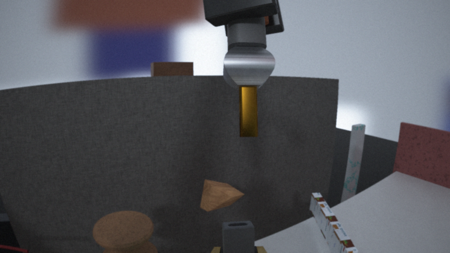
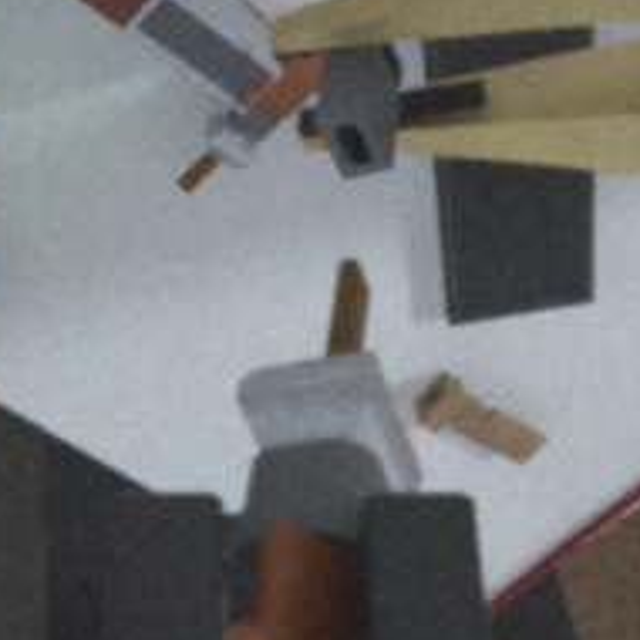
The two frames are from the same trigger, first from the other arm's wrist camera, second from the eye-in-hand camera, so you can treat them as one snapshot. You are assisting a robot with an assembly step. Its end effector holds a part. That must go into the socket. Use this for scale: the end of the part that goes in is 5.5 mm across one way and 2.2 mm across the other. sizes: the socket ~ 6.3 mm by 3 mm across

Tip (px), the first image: (248,136)
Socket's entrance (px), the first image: (237,224)
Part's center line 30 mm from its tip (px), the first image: (246,41)
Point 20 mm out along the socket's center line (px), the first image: (236,162)
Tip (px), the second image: (355,277)
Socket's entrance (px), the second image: (353,146)
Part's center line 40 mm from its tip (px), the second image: (305,607)
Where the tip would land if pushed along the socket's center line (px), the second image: (374,114)
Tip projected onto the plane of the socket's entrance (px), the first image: (250,227)
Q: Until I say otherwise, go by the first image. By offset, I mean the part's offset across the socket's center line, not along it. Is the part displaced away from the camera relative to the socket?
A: No
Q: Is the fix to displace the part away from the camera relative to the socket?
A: Yes
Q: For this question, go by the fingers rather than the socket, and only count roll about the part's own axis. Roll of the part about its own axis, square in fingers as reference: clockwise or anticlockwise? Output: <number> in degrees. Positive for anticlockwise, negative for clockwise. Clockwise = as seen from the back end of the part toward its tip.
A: +20.5
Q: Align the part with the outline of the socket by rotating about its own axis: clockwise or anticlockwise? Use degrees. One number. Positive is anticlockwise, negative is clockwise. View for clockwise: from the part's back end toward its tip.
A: +3.3
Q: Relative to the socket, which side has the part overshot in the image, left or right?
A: Right
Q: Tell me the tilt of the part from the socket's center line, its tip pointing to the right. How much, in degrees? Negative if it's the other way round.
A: -1.2
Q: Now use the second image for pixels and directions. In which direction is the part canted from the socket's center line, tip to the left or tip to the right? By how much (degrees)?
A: Right, 0.9°
